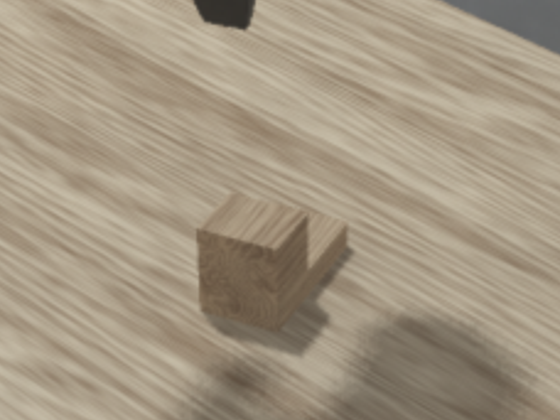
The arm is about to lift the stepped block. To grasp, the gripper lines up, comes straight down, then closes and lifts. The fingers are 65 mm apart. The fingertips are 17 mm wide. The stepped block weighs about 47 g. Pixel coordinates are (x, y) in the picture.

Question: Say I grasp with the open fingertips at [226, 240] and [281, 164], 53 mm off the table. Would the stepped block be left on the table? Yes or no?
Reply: Yes
